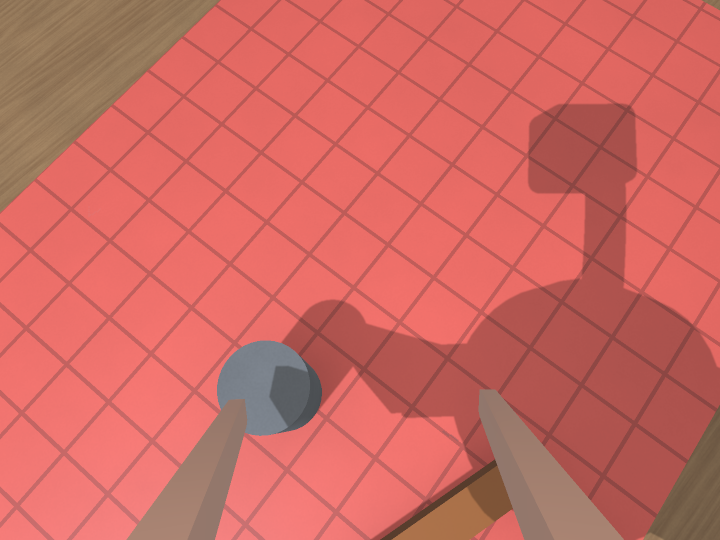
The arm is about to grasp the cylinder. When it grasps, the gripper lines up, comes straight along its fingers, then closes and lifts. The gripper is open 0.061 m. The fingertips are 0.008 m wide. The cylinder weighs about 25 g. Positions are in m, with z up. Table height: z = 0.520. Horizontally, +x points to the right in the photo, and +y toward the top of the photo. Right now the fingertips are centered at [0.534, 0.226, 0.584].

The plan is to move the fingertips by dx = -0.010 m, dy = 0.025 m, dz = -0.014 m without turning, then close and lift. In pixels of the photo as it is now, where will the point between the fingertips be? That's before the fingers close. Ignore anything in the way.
[328, 319]

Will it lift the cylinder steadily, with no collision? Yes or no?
No

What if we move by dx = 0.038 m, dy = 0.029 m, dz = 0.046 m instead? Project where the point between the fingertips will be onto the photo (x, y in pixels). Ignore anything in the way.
[558, 241]

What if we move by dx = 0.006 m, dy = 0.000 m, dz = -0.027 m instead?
[382, 406]

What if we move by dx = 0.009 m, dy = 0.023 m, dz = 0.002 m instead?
[396, 315]
